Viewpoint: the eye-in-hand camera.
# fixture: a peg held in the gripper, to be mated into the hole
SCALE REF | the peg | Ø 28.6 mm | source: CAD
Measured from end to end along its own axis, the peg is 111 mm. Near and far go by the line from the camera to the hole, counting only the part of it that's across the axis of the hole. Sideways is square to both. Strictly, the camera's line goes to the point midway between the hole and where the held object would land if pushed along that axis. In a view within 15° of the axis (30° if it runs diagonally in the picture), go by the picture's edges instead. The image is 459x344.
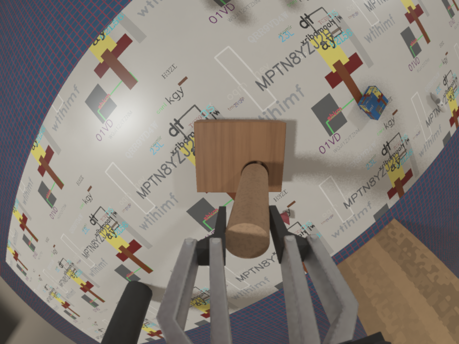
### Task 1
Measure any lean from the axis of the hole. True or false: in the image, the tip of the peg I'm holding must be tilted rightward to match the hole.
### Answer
False
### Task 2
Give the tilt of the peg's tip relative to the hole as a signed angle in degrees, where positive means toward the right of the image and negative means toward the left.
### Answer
+8.9°
